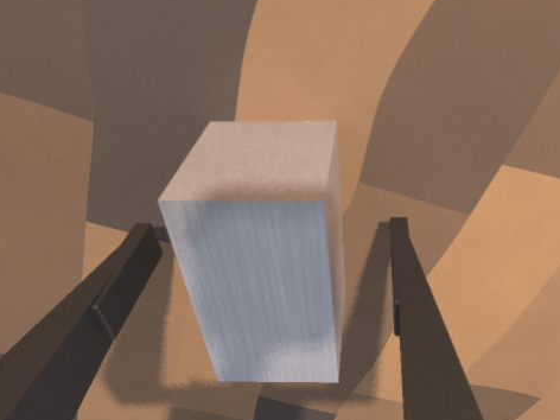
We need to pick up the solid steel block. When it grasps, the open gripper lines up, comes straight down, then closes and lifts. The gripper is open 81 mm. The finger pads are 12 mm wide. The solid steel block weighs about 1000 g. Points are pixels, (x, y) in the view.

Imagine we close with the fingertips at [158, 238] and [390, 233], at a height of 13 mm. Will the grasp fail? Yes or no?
No
